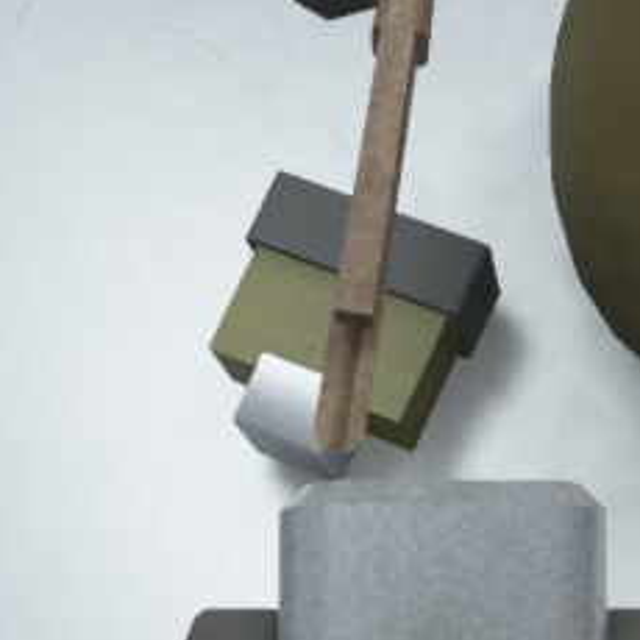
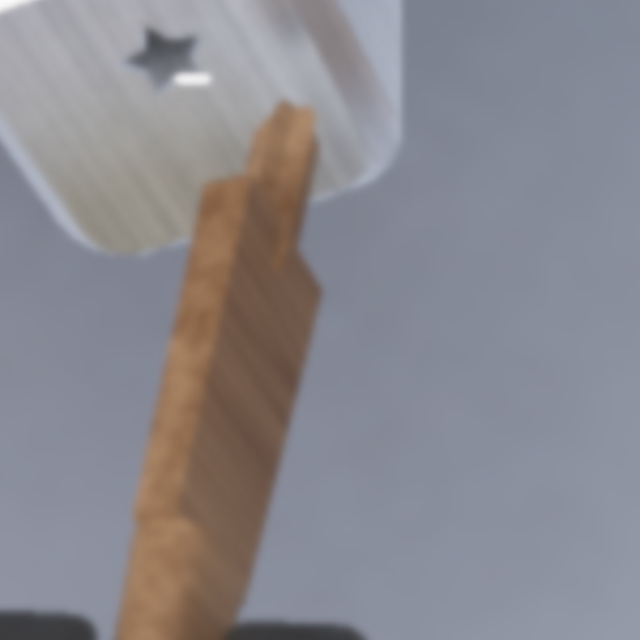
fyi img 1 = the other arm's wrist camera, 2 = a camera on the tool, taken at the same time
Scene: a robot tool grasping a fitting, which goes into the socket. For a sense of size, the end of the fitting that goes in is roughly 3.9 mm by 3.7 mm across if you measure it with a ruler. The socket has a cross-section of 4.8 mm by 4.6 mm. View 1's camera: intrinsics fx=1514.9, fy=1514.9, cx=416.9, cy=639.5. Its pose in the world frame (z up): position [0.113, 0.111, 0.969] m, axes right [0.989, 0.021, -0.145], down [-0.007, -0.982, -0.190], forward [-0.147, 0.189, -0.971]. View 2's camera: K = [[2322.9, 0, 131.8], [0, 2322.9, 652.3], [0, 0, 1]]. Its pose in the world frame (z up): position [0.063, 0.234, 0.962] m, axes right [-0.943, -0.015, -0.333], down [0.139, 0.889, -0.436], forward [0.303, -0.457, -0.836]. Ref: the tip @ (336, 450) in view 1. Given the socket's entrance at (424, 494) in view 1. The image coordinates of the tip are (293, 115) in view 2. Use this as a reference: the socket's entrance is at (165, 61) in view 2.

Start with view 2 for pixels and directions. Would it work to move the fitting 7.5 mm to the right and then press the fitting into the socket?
Not yet. That move goes the wrong way. Swing the fitting's rear end 8° to the right and 4° nearer to the camera, pivoting on its tip. Move the fitting 7.5 mm to the left. Then slide it straight in.
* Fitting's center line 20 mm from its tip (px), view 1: (377, 190)
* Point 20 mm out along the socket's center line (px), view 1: (423, 222)
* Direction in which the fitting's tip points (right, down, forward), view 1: [-0.15, 0.99, -0.04]
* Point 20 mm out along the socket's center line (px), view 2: (143, 313)
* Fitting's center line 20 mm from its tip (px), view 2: (229, 389)
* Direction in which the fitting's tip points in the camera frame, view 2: [0.20, -0.84, 0.51]
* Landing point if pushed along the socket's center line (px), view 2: (295, 69)
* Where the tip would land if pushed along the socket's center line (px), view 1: (336, 501)
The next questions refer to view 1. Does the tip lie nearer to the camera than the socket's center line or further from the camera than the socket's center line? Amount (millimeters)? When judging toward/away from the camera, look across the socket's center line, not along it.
Further, 3.8 mm
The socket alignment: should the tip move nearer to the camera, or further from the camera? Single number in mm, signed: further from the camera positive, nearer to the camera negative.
-3.8
